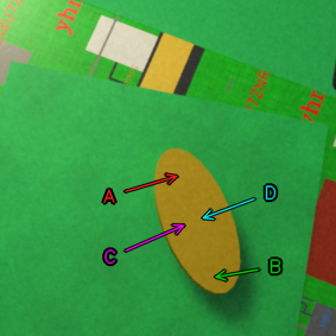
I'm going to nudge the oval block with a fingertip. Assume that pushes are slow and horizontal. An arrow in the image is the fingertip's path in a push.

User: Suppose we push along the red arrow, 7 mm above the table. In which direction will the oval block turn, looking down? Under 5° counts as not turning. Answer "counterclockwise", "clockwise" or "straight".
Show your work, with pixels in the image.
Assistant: The push goes from (125, 191) to (176, 176).
In the image, it goes mostly right.
The center of mass is at (195, 220).
The push's line passes above the center of mass.
Pushing right, above the center of mass, turns it clockwise.
Answer: clockwise
